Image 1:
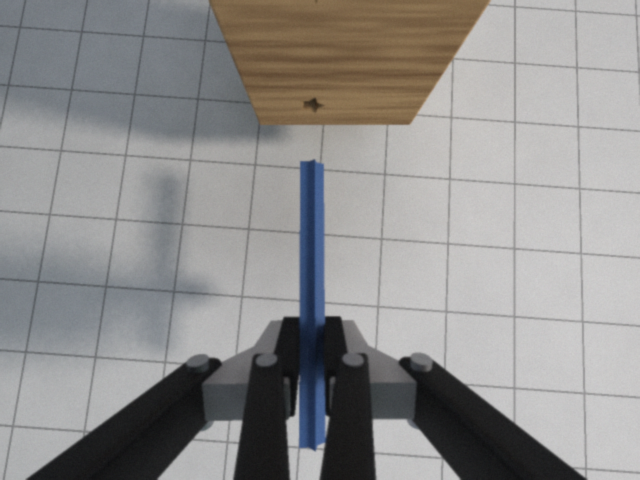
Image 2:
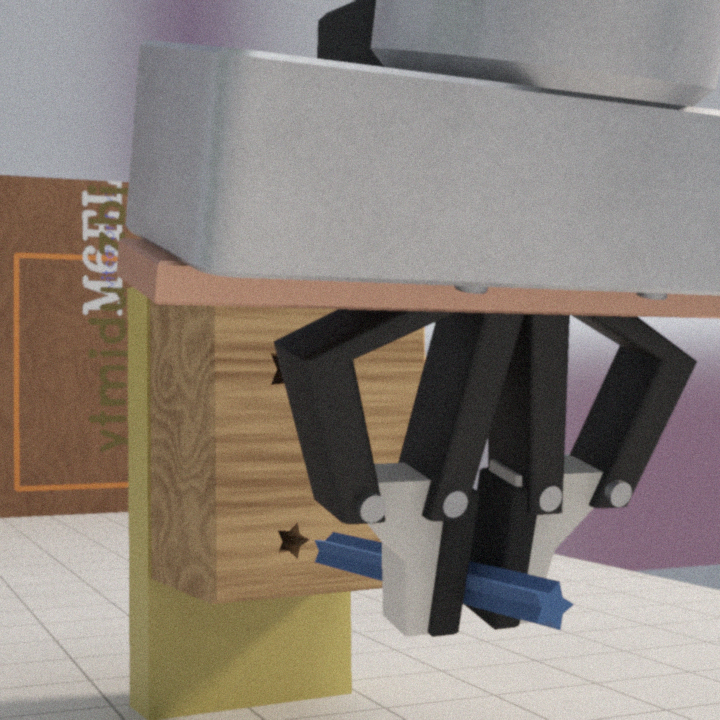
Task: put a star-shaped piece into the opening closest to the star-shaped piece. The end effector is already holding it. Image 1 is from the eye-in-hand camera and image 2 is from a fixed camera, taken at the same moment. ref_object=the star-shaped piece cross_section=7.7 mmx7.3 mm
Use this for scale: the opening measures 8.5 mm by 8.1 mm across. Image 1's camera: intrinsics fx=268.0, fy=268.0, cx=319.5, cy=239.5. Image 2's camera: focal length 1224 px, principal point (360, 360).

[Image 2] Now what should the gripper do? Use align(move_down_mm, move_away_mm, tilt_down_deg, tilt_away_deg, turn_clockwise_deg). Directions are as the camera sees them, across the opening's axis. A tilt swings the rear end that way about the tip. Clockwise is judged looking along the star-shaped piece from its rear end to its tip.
align(0.0, 0.1, 0, 0, 0)
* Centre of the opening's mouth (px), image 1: (311, 105)
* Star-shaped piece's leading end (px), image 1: (311, 163)
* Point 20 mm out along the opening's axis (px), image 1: (311, 166)
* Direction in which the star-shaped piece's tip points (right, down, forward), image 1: [0.00, -1.00, 0.10]
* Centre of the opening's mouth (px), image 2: (292, 541)
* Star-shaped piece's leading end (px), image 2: (328, 550)
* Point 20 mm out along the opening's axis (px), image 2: (330, 550)
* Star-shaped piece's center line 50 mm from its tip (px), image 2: (449, 580)
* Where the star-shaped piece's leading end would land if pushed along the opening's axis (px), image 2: (291, 541)
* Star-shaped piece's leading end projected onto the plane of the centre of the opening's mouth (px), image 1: (310, 105)
